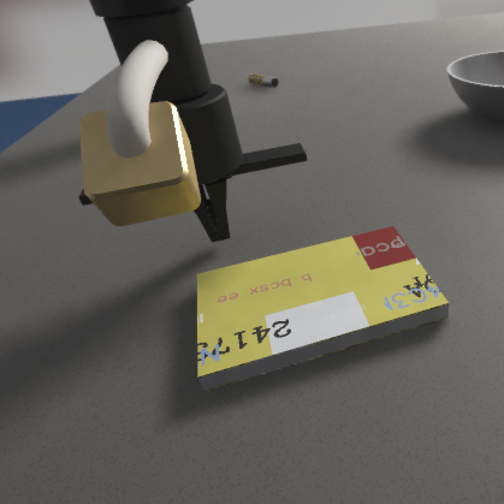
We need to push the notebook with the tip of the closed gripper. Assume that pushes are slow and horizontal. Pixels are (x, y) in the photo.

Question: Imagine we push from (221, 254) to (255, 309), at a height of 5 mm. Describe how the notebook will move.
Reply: It slides, and turns counterclockwise by about 25° (seen from above).
